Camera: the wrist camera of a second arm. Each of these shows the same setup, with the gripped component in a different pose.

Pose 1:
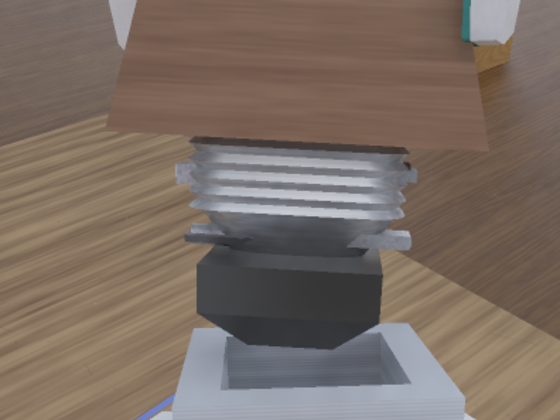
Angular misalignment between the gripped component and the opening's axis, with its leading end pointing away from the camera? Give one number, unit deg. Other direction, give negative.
1
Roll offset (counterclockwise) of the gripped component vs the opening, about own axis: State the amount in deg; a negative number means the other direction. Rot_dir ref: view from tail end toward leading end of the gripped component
-7
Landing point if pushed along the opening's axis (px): [293, 358]
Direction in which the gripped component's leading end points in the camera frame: [-0.05, 0.95, 0.31]

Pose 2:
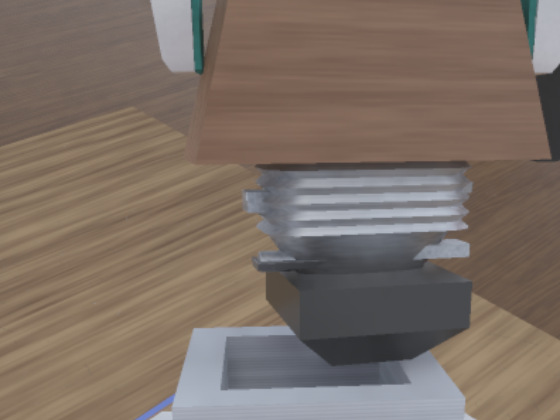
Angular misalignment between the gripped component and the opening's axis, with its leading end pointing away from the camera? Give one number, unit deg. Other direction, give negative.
0
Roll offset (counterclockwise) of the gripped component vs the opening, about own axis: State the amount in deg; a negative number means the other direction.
10
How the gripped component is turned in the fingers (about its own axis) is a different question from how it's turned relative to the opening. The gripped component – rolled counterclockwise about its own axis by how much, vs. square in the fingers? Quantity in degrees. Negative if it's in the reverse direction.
10
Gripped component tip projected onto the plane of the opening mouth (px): [359, 356]
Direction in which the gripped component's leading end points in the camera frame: [0.00, 0.96, 0.29]

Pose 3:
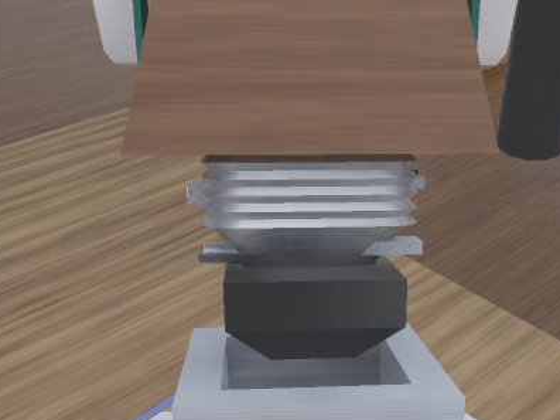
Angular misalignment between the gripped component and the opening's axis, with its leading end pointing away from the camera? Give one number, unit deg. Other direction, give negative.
0
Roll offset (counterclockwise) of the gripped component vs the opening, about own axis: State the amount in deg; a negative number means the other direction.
0
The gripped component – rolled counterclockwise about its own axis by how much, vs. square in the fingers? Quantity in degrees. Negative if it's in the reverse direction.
0
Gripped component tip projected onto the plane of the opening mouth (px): [310, 357]
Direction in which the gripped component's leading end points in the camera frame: [0.00, 0.96, 0.29]

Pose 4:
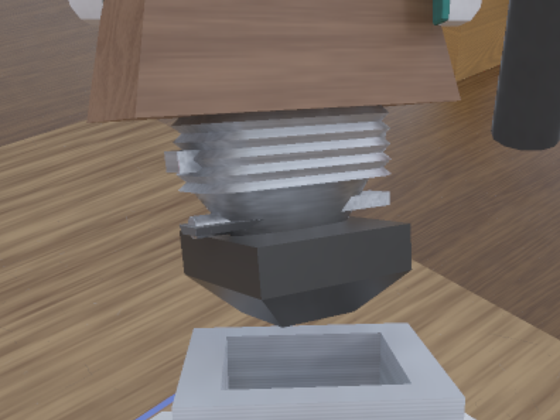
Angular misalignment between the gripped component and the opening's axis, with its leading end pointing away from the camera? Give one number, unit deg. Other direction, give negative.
0
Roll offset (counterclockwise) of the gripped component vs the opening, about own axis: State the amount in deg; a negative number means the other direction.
28
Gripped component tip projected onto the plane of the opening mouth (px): [297, 358]
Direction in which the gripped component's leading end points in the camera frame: [0.06, 0.96, 0.29]

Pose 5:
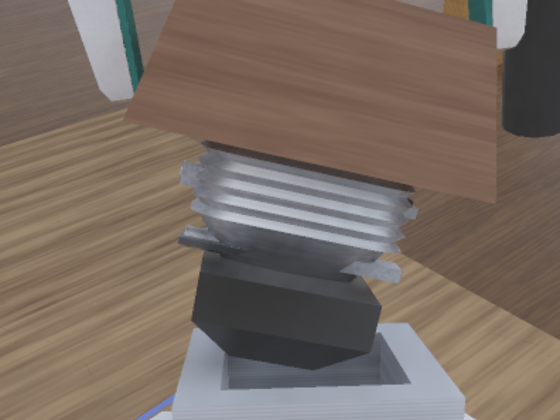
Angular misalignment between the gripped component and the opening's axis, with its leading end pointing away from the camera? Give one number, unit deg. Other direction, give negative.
1
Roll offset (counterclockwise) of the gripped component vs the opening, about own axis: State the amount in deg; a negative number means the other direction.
1
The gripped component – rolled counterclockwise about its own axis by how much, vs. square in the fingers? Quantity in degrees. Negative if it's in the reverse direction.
1
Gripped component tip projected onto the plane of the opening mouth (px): [270, 360]
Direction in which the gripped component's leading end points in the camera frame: [-0.22, 0.93, 0.29]

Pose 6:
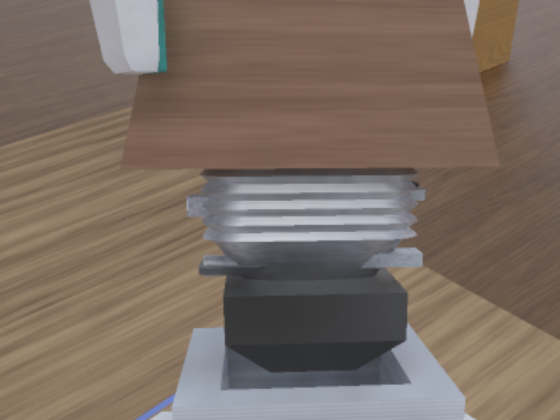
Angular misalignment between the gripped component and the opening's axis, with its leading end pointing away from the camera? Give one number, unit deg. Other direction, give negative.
0
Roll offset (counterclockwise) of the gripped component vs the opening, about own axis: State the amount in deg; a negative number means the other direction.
0
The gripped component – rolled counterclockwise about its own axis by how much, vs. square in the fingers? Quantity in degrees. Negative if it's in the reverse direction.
-28
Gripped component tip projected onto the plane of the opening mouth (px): [310, 359]
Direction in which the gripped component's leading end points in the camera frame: [0.00, 0.96, 0.29]

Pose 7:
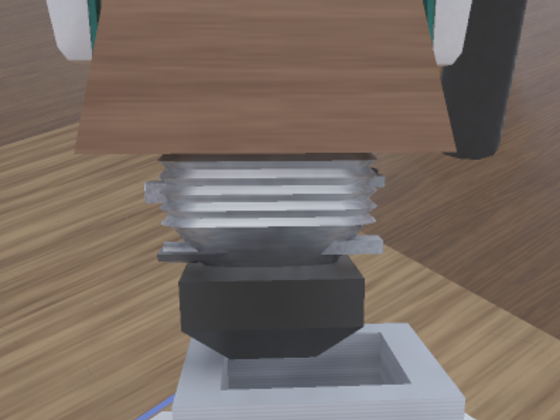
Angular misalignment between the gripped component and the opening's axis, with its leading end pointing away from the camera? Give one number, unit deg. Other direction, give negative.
0
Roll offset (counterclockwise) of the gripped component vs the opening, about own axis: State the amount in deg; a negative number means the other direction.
0
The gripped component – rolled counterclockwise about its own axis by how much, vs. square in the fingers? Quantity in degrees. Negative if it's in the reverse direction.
-5
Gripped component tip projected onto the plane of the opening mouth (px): [272, 358]
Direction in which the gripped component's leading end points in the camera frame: [0.00, 0.96, 0.29]

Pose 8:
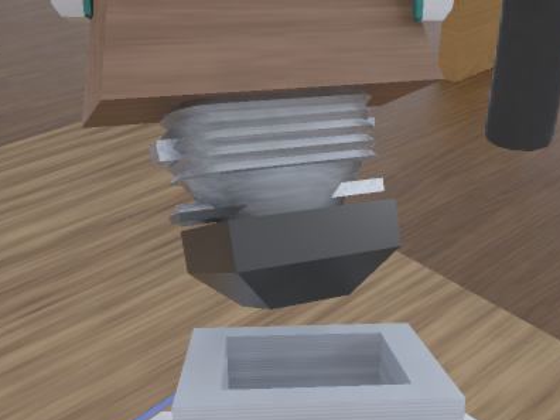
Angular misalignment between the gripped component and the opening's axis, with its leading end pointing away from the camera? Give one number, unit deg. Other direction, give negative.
-8
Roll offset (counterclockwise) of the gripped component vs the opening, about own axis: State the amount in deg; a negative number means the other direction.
20
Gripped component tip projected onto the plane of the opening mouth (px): [295, 358]
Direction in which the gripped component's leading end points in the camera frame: [0.14, 0.98, 0.15]
